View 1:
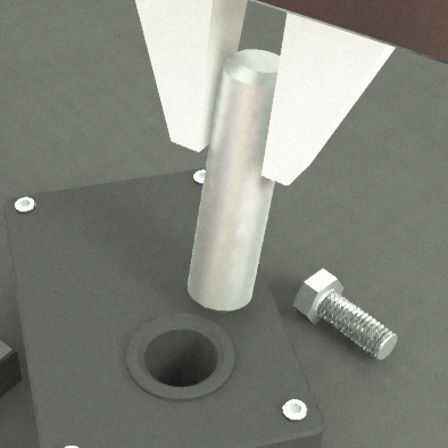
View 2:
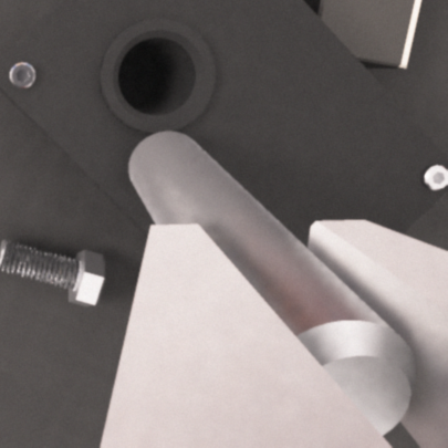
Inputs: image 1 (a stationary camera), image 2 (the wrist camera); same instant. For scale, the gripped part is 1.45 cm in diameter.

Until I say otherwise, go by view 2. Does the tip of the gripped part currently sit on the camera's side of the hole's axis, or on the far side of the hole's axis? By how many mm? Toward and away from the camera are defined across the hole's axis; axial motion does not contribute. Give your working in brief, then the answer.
View 2: tip at (162,162), hole at (159,76)
View 1: tip at (218,297), hole at (181,353)
Let g be the gap along the axis, d the offset away from view 2's camera, and s the offset downward in view 2
s ≈ 16.2 mm
In view 2 it looks 1.4 mm out along the axis: 0.31 g + 0.92 d - 0.24 s = 1.4
In view 1 it looks 12.2 mm out along the axis: 0.64 g + 0.57 d + 0.52 s = 12.2
Solving: g = 1.1 mm, d = 5.4 mm
Answer: Far side, 5.4 mm

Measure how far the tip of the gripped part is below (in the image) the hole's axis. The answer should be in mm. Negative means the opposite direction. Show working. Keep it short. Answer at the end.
Tip at (162,162), hole at (159,76)
Gap along the axis ≈ 1.2 mm
Pushed straight in, it lands at (160,161)
Its miss has a component of 80.7 px down in the image
Scale that way ≈ 4.98 px/mm
Offset = 80.7 / 4.98 = 16.2 mm
Answer: 16.2

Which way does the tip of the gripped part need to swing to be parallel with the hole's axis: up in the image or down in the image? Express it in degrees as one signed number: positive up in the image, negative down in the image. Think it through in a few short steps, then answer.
Tip at (162,162)
50 mm back along its center line: (304,344)
If it were straight, that would be at (326,251)
The difference has a component of 98.7 px down in the image
At about 9.66 px/mm, that's 98.7 / 9.66 = 10.2 mm
Its rear end leans asin(10.2 / 50) = 12° that way, so its tip points up in the image
Answer: -12
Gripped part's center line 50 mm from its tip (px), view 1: (254,94)
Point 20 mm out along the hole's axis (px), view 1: (180,288)
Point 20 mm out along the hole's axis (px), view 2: (199,77)
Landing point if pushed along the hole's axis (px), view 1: (218,301)

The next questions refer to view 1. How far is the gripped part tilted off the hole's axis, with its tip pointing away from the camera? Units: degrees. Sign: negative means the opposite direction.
-10
